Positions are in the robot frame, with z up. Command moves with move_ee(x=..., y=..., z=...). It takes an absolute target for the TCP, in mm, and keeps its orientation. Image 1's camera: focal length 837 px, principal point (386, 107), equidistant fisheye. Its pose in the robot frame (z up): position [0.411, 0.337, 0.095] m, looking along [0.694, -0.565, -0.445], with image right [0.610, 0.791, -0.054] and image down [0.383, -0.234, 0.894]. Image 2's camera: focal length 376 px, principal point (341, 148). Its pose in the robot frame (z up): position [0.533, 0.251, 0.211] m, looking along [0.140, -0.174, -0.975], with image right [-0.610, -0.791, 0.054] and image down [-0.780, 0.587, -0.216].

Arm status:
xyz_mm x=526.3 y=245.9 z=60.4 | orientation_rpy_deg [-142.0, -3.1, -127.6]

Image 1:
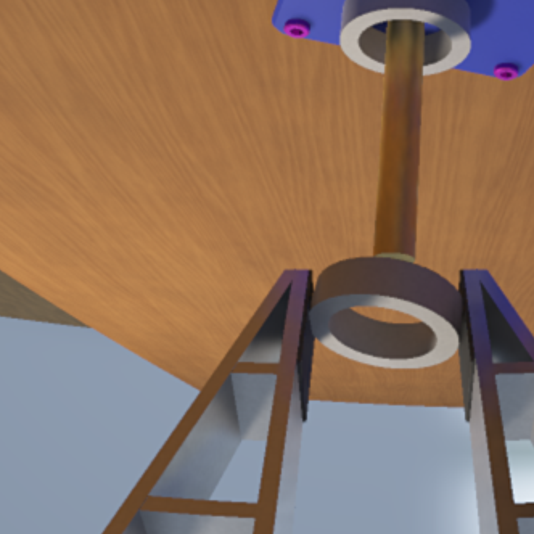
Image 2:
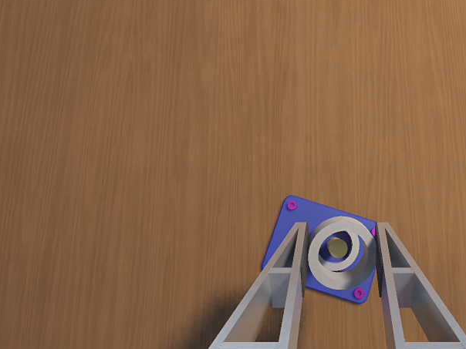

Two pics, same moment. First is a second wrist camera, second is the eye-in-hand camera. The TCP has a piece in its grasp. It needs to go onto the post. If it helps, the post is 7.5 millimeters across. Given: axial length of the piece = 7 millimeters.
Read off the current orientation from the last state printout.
[-142.0, -3.1, -127.6]
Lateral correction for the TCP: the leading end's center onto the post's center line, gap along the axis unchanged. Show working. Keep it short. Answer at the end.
Now at x=526.3 y=245.9 z=60.4
Move by x=0.2 y=0.4 z=0.0
x: 526.3 + 0.2 = 526.5
y: 245.9 + 0.4 = 246.3
z: 60.4 + 0.0 = 60.4
So: move_ee(x=526.5, y=246.3, z=60.4)
